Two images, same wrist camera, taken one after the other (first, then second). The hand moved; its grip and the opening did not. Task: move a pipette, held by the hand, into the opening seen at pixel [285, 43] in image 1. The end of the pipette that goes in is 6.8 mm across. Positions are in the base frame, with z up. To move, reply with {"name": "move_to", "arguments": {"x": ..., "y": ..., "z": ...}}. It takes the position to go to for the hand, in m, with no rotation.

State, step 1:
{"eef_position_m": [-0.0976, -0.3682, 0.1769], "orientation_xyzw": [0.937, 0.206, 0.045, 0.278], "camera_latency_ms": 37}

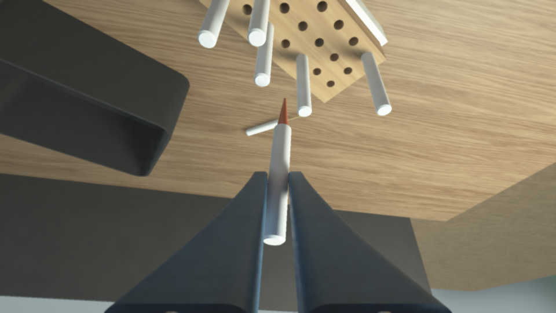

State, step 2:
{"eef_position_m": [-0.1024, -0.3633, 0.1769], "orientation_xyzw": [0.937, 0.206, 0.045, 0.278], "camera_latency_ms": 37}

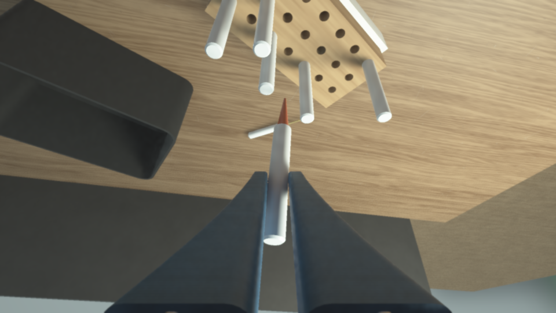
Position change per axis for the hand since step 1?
[-0.0048, 0.0049, 0.0000]
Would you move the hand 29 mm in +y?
{"name": "move_to", "arguments": {"x": -0.1024, "y": -0.3343, "z": 0.1769}}
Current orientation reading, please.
[0.937, 0.206, 0.045, 0.278]
